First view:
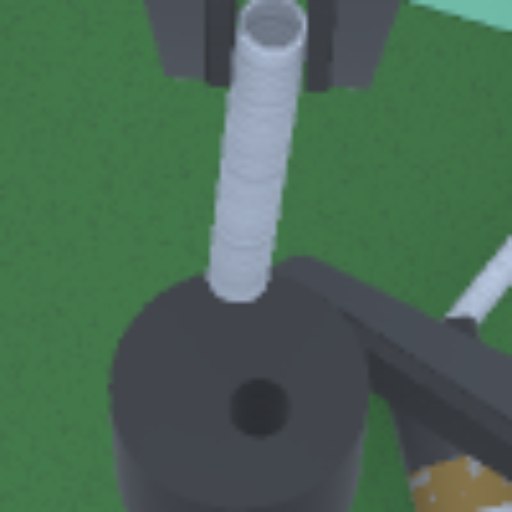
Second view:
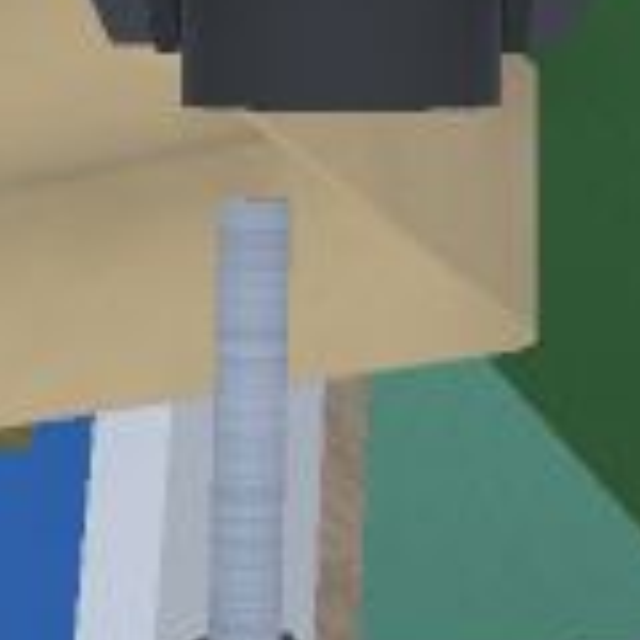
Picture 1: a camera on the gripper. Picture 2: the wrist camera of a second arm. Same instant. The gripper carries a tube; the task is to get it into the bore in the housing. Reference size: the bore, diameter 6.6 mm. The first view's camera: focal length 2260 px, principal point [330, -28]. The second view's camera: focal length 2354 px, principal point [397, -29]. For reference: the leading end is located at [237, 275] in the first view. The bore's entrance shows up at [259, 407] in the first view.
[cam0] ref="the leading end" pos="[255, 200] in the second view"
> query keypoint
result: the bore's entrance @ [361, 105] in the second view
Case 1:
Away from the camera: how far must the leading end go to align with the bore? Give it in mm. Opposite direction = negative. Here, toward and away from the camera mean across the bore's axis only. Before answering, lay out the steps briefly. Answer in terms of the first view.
The first view: leading end at [237, 275], bore at [259, 407]
The second view: leading end at [255, 200], bore at [361, 105]
Let g be the gap along the axis, d the offset away from the first view's camera, and s the offset to the right in the first view
s ≈ -2.6 mm
In the first view it looks 13.4 mm out along the axis: 0.42 g + 0.91 d + 0.01 s = 13.4
In the second view it looks 8.2 mm out along the axis: 1.0 g - 0.02 d + 0.05 s = 8.2
Solving: g = 8.5 mm, d = 10.8 mm
So: -10.8
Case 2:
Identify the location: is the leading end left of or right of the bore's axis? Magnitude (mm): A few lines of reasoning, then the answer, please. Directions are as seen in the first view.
Leading end at [237, 275], bore at [259, 407]
Gap along the axis ≈ 8.5 mm
Pushed straight in, it lands at [237, 313]
Its miss has a component of 24.8 px left
Scale that way ≈ 9.48 px/mm
Offset = 24.8 / 9.48 = 2.6 mm
So: Left, 2.6 mm
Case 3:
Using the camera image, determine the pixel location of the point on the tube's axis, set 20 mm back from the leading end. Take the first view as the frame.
[251, 178]
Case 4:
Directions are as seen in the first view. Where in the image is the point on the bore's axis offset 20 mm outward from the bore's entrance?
[262, 320]
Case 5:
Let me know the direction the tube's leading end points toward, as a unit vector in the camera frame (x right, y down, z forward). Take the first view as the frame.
[-0.10, 0.58, 0.81]
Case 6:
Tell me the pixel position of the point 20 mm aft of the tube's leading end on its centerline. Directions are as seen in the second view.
[249, 432]
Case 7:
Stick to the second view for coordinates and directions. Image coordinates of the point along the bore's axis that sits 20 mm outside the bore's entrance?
[361, 342]
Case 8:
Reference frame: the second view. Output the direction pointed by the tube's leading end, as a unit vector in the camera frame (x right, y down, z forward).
[0.02, -1.00, 0.06]
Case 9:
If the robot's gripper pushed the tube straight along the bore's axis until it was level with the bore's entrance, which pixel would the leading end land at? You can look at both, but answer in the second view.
[255, 102]
